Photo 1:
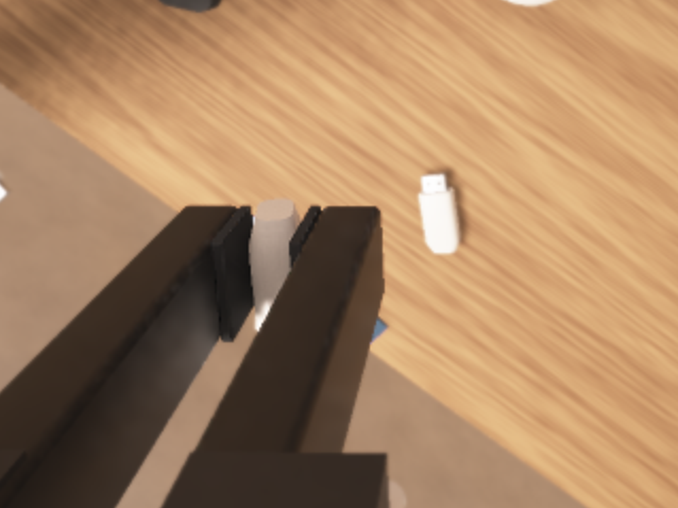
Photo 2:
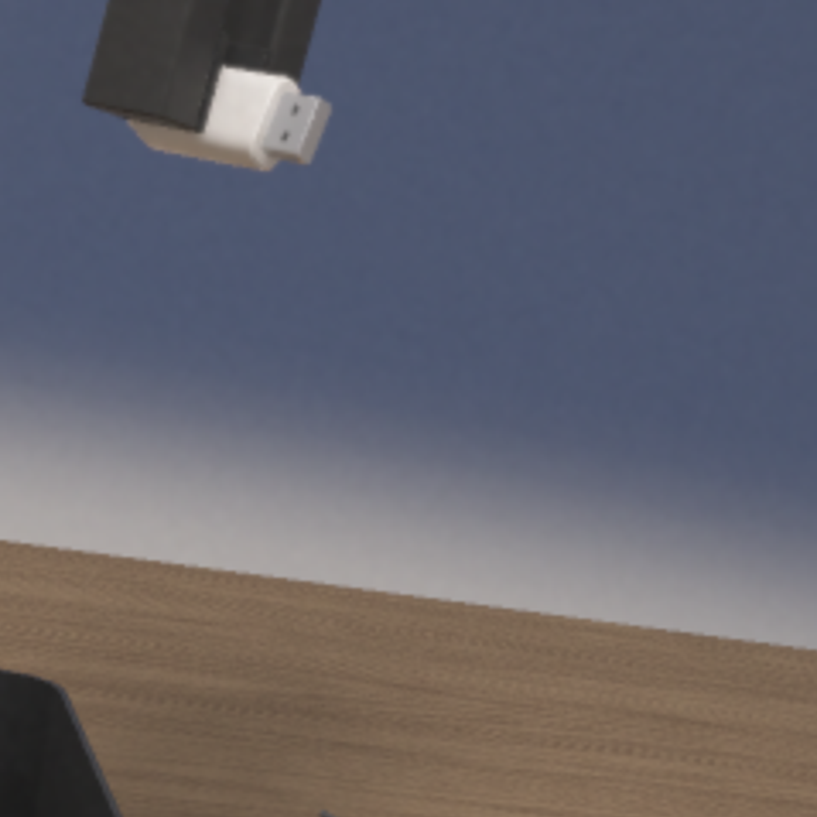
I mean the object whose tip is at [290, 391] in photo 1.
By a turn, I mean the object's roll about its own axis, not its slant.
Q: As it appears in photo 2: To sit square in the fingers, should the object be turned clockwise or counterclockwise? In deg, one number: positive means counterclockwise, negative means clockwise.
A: 11
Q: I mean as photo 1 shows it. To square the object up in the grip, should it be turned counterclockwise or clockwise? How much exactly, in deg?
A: 11° clockwise
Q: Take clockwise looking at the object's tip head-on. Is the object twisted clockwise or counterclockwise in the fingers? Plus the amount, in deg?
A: 11° clockwise
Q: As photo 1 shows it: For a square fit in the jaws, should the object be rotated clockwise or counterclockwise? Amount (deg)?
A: 11° clockwise
